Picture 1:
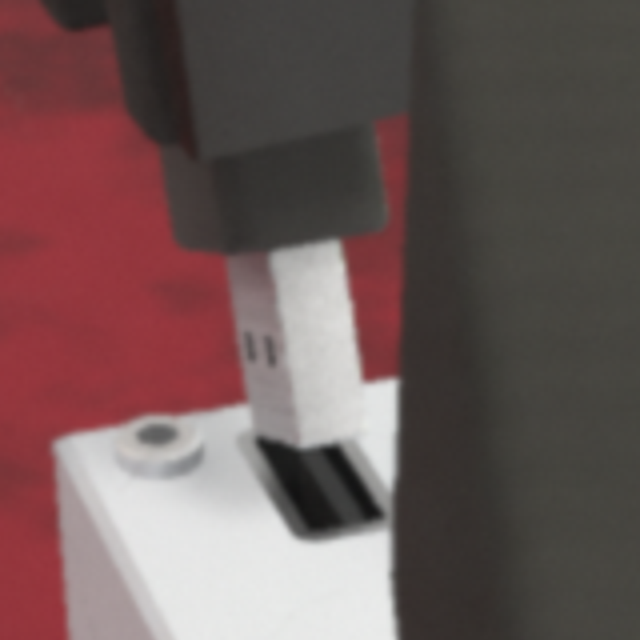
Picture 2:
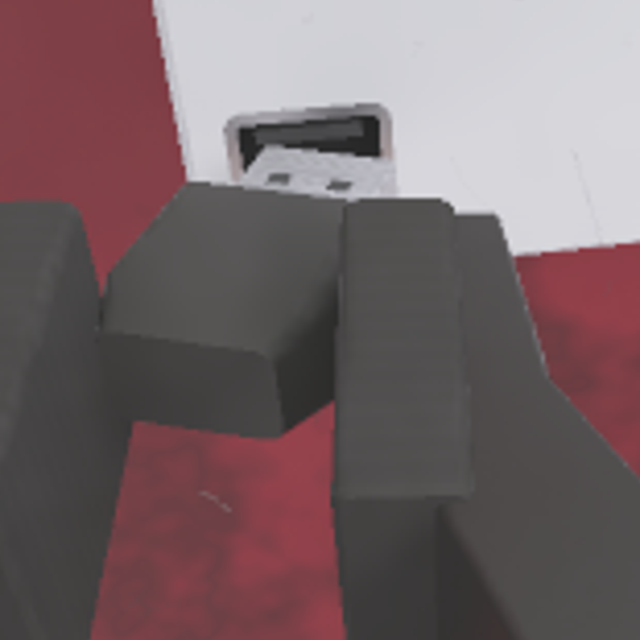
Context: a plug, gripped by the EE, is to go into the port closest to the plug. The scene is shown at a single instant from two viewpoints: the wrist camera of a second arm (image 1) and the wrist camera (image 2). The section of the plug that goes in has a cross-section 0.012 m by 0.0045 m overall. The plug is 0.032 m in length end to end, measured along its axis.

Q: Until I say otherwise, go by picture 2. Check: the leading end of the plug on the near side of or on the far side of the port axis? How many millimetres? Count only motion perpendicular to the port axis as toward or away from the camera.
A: Far side, 1.0 mm
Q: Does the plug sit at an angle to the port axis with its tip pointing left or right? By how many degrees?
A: Right, 24°
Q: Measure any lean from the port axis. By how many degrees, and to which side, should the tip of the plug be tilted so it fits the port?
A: 24° to the left
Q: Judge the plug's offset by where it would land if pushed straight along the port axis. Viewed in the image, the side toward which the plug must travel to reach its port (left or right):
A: Left
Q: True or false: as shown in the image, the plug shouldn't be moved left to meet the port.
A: False
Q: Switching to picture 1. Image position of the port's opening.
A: (318, 478)
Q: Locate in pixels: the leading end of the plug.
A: (310, 435)
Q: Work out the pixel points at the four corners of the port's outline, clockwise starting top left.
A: (250, 438), (327, 424), (389, 520), (309, 535)
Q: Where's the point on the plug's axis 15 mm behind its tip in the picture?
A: (272, 191)
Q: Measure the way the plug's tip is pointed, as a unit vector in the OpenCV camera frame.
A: [0.14, 0.97, 0.21]
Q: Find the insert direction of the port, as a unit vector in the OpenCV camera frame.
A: [0.00, 0.82, 0.57]
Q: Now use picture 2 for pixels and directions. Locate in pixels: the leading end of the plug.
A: (332, 175)
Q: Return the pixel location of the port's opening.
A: (311, 146)
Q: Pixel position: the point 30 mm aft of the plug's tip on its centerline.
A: (199, 374)
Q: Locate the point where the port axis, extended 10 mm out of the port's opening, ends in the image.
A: (321, 199)
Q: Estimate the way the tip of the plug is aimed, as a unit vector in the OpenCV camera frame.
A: [0.19, -0.65, 0.74]
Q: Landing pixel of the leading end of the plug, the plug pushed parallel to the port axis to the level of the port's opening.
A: (328, 154)
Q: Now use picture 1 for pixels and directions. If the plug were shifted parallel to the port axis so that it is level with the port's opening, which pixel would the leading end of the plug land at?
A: (312, 492)
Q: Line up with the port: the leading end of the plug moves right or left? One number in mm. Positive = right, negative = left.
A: 0.5
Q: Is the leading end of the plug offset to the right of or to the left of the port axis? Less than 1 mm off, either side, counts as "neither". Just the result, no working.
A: neither
